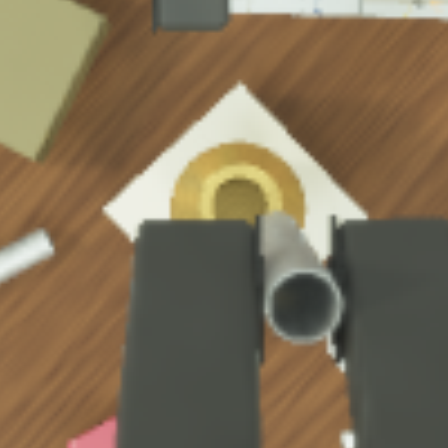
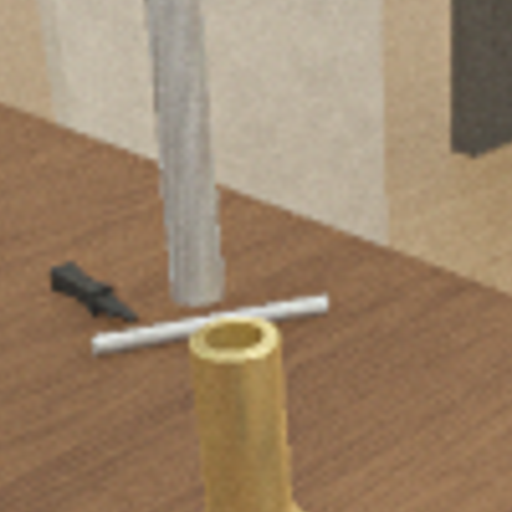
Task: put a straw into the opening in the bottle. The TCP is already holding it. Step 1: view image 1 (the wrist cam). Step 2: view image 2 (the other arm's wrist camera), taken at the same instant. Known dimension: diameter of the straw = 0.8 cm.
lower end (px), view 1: [276, 235]
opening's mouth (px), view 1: [239, 204]
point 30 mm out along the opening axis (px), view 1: [241, 201]
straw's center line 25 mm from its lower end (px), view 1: [281, 248]
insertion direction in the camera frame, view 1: [0.00, 0.21, 0.98]
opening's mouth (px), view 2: [234, 336]
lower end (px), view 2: [198, 295]
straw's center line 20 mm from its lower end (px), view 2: [187, 170]
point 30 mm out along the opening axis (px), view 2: [217, 149]
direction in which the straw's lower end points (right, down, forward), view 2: [0.01, 0.90, 0.43]
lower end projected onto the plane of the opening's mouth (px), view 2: [200, 320]
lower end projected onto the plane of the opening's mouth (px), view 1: [275, 235]

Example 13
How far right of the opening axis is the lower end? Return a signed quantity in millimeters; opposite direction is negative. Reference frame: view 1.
6.0

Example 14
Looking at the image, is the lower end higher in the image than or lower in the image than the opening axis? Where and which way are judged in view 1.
lower

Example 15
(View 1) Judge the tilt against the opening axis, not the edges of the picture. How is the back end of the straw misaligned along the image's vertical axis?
Tilted down

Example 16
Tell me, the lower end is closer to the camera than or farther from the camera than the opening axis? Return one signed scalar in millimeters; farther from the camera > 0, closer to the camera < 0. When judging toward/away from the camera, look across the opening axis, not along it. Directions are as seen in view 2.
6.2

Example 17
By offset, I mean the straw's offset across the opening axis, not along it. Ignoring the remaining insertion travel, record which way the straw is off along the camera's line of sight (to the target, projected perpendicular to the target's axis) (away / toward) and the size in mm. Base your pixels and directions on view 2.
Away, 6.2 mm
